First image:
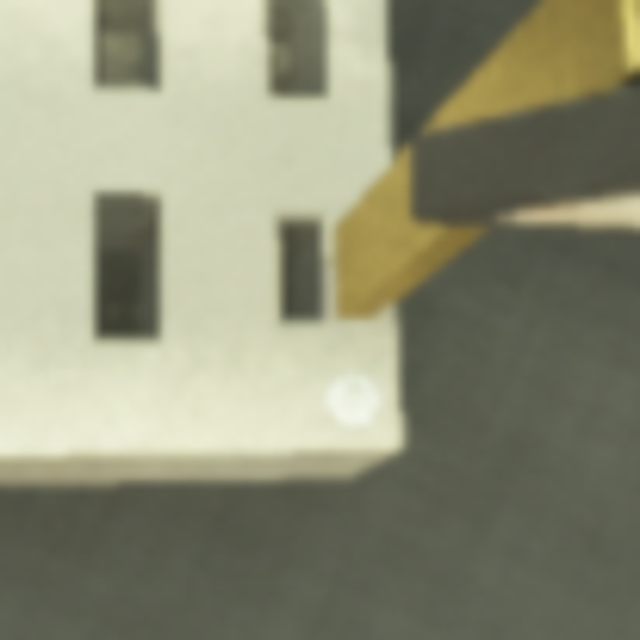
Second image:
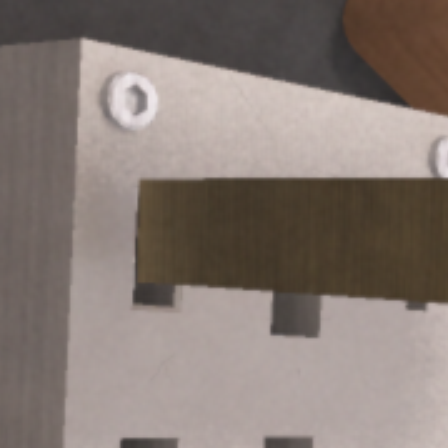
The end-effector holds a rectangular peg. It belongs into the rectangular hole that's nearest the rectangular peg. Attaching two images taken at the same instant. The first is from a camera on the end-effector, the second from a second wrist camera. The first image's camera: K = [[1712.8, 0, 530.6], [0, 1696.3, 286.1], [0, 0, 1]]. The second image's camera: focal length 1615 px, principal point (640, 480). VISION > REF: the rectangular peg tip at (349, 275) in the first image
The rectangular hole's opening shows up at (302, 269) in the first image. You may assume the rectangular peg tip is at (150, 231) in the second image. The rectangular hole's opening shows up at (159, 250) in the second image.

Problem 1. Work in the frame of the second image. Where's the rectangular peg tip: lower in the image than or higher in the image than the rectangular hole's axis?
higher
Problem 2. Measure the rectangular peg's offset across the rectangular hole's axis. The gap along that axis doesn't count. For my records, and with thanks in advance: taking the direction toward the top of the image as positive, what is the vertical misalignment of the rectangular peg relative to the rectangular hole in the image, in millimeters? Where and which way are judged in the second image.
+2 mm
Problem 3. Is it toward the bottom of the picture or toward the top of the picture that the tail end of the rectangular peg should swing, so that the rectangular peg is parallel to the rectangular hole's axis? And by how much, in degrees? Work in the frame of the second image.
0.0°
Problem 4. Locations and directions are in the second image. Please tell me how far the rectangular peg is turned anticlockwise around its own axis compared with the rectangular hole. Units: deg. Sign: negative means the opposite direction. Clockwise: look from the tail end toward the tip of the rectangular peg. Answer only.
1.9
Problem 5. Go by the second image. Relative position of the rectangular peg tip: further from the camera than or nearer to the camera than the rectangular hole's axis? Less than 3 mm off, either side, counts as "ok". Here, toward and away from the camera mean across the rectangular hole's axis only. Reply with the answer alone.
nearer
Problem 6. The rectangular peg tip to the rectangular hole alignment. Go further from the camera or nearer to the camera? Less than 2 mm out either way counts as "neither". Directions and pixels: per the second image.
further
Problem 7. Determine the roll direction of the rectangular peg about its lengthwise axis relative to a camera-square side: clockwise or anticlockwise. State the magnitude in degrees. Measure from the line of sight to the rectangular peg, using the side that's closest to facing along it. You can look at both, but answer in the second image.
1.9° clockwise
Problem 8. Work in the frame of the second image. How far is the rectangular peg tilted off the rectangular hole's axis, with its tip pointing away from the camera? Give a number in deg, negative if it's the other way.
2.2
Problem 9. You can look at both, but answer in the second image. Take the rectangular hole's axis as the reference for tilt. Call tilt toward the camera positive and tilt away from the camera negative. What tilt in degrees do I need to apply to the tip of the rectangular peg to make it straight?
+2.2°
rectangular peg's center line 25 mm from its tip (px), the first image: (410, 219)
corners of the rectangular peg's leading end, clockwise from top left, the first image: (335, 234), (358, 234), (363, 316), (341, 317)
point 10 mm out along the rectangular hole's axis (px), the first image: (319, 248)
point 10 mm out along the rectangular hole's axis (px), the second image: (215, 252)
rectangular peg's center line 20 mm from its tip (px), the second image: (265, 235)
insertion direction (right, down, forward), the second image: [-0.78, -0.12, 0.61]
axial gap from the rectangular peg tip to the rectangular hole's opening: 5 mm
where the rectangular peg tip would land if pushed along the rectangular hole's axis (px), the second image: (125, 230)
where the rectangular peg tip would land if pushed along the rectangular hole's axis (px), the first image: (341, 284)
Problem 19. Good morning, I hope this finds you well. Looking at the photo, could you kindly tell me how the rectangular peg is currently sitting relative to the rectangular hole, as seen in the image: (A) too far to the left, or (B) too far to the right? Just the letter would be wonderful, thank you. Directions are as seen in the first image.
B
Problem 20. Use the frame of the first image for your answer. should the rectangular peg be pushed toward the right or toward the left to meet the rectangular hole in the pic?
toward the left
